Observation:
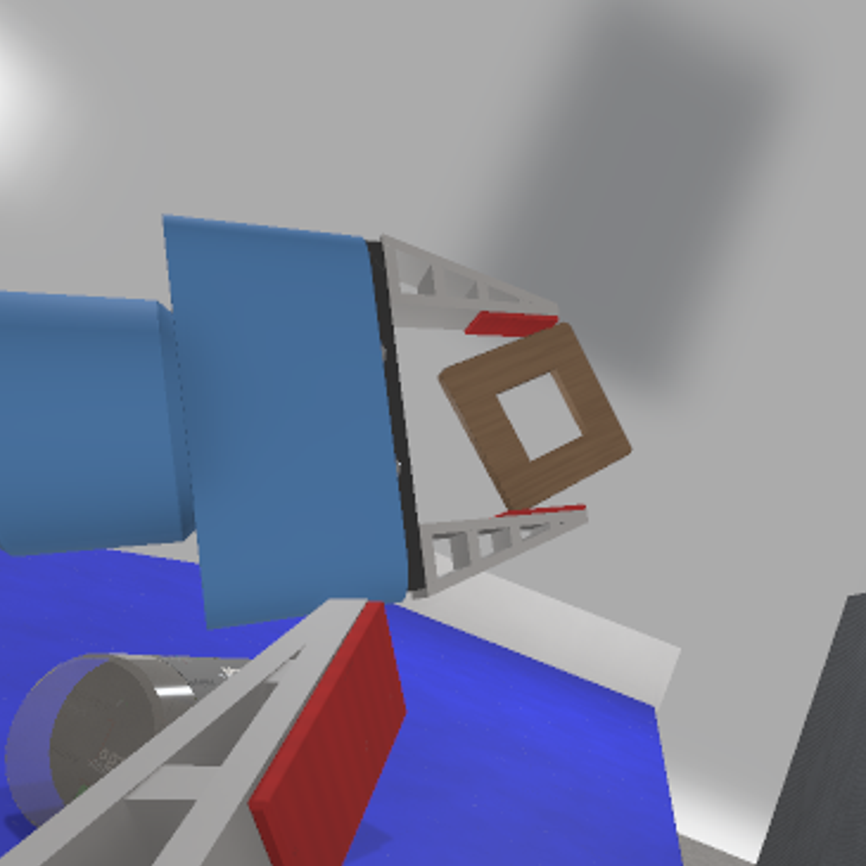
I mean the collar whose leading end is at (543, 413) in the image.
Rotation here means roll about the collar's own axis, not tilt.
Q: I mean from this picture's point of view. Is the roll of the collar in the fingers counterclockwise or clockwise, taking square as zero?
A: Counterclockwise
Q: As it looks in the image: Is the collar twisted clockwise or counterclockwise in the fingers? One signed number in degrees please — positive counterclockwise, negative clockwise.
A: 22
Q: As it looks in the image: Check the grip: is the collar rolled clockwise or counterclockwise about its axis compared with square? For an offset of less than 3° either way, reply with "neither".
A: Counterclockwise
